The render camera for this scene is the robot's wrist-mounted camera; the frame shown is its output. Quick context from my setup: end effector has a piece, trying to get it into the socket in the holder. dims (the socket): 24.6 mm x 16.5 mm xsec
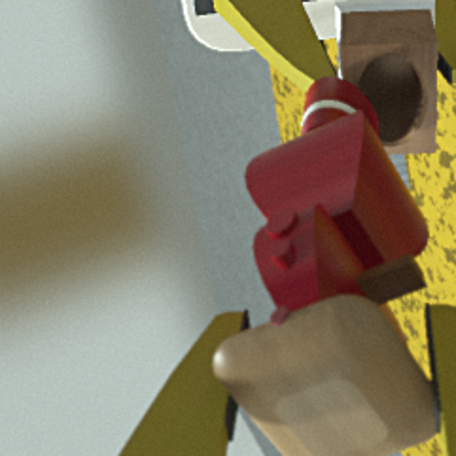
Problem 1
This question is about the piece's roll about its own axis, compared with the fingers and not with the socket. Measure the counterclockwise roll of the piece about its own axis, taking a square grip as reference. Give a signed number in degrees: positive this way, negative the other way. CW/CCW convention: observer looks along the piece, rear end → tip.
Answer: 25
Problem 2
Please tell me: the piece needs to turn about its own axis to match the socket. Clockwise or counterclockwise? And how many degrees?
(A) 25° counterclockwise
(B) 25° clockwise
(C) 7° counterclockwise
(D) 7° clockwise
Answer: B
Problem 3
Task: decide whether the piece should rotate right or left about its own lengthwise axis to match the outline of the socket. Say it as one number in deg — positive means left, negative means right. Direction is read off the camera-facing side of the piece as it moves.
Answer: -25
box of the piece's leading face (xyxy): [307, 76, 376, 150]
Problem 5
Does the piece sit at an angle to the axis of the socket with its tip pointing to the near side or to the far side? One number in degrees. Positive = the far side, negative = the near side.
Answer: 0
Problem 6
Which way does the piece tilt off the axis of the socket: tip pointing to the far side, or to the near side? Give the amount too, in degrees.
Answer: 0°
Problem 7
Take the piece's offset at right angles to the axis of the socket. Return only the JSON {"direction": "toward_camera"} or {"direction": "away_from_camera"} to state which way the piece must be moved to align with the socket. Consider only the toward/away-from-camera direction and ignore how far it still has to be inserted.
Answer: {"direction": "toward_camera"}
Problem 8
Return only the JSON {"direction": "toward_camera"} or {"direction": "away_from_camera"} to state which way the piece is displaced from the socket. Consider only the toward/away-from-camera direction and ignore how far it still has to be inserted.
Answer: {"direction": "away_from_camera"}
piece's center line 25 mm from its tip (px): (340, 176)
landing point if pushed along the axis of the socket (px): (342, 110)
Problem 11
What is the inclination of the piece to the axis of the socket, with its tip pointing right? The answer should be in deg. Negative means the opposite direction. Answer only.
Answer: 0
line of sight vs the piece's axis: 32°
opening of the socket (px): (389, 101)
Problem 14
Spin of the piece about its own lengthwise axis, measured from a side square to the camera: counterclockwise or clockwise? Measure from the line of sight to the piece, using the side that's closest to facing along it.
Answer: counterclockwise
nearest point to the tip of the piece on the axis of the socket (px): (390, 106)
